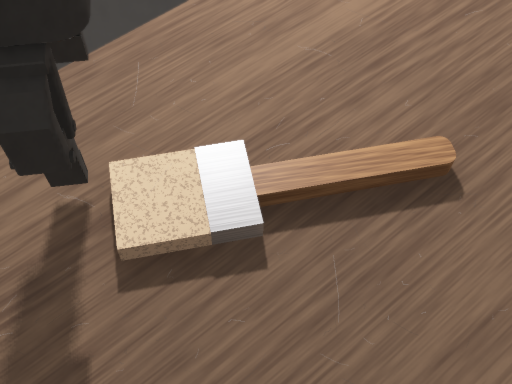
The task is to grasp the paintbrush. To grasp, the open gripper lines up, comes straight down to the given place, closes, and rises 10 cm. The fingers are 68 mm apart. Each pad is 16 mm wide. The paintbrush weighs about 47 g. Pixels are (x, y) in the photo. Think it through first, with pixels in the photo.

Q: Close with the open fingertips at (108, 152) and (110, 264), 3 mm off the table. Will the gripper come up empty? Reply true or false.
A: Way in: clear.
The fingers overlap it by 9 mm from their tips.
Width at the pads: 51 mm
Once gripped, the pads press on it head-on.
Weight: about 47 g
Center of mass: (250, 187), 68 mm horizontally from the middle of where it's gripped
The pads can hold that.
Answer: false
